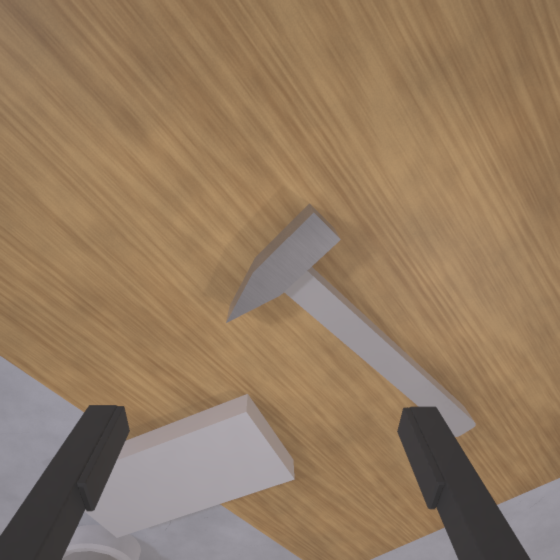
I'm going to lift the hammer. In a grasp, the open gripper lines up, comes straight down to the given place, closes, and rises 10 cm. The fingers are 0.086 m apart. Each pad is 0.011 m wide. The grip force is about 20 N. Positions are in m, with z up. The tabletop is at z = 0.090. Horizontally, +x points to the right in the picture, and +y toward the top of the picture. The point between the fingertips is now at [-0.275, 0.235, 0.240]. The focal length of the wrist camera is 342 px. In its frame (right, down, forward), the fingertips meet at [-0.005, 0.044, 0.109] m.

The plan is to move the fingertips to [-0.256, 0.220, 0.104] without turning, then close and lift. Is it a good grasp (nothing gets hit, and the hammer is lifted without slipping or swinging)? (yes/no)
yes

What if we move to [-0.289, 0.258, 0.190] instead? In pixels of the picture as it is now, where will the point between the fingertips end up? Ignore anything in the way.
[232, 282]

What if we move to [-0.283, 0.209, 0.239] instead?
[244, 469]

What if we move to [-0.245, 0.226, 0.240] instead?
[357, 436]

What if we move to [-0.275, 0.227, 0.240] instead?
[265, 435]

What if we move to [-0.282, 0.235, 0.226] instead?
[246, 388]

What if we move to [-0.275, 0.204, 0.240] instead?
[267, 481]

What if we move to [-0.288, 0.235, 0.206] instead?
[234, 351]

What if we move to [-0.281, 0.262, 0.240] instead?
[240, 348]
